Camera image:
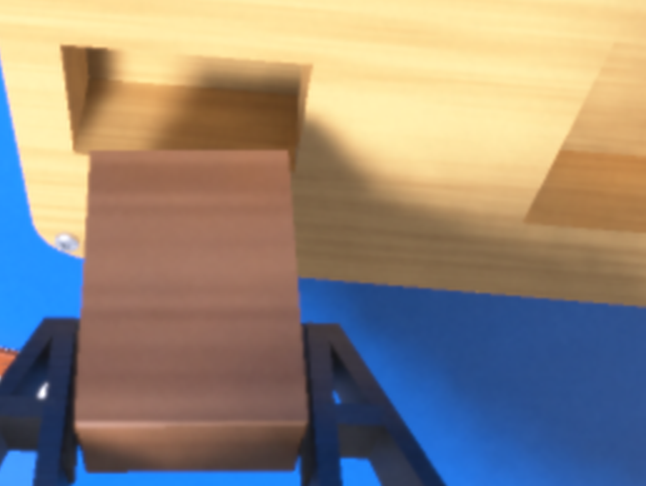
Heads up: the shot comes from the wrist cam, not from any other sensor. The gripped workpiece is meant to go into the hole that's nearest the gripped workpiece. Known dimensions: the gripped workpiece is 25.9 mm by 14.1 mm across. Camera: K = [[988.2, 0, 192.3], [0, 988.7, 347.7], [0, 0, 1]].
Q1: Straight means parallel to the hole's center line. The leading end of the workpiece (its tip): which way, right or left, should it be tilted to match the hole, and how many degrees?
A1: Right, 6°
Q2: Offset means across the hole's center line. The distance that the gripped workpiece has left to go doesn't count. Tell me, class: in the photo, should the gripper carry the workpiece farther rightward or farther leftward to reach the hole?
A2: It should carry it farther leftward.
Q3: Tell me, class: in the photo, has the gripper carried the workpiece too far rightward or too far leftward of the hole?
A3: It has carried it too far rightward.
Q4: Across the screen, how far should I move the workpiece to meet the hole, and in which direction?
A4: 1.7 mm to the left
